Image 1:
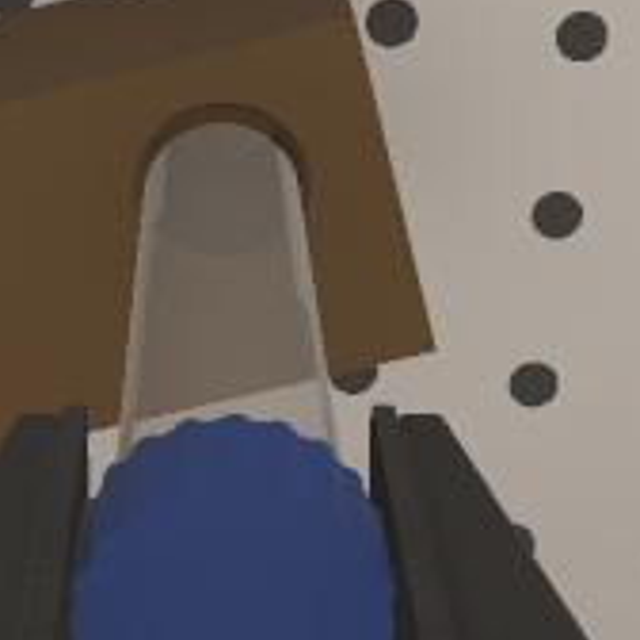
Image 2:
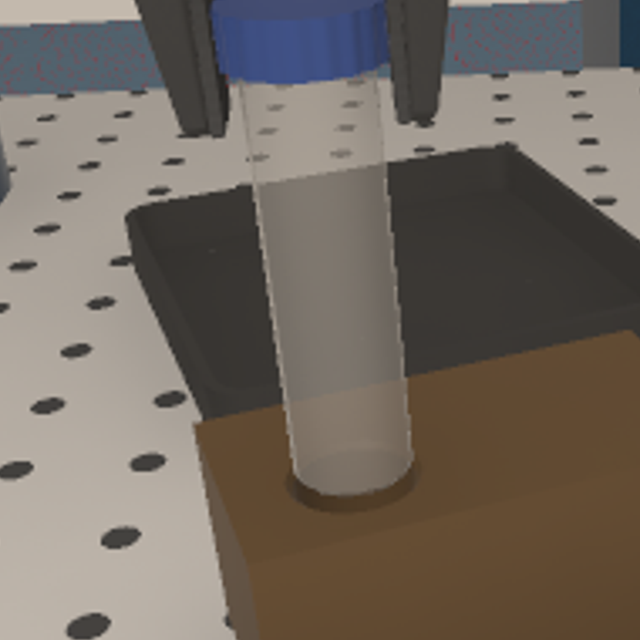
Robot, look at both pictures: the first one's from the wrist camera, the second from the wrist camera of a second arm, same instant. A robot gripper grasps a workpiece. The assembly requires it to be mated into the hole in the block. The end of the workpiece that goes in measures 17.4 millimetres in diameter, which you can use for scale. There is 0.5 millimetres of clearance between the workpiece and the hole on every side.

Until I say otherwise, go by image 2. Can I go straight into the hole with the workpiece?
Yes. It's lined up and straight, so slide it straight in.
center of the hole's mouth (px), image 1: (222, 186)
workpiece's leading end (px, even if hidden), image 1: (221, 192)
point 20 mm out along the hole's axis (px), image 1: (224, 270)
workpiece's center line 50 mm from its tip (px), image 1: (228, 463)
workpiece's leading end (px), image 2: (354, 467)
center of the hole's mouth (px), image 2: (354, 475)
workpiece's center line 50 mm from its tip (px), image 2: (315, 138)
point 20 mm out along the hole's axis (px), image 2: (339, 355)
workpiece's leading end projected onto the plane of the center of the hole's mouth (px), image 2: (355, 475)
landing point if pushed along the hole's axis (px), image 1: (221, 187)

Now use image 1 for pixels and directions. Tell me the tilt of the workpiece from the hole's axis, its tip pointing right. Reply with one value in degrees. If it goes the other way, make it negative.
0
